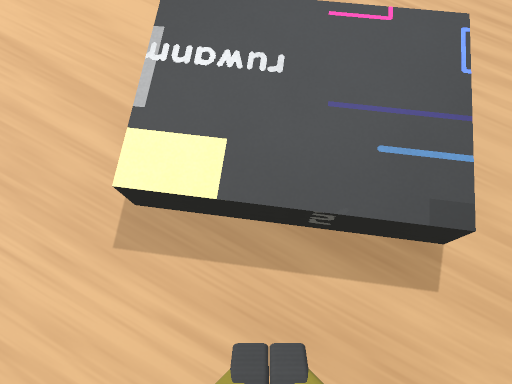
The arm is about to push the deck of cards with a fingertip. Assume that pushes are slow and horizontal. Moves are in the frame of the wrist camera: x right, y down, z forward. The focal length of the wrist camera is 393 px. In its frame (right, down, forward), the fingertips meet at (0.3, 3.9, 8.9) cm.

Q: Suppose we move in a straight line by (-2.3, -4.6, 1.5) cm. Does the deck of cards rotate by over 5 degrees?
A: Yes
